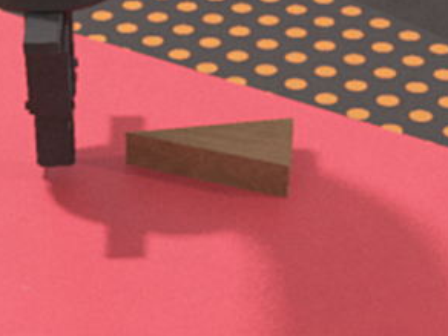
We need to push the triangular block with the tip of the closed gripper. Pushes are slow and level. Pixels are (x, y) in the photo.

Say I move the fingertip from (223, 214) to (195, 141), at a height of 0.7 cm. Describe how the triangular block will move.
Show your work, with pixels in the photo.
In the photo, it goes mostly up.
The center of mass is at (235, 154).
The push's line passes left of the center of mass.
Pushing up, left of the center of mass, turns it clockwise.
Answer: It slides, and turns clockwise by about 45° (seen from above).
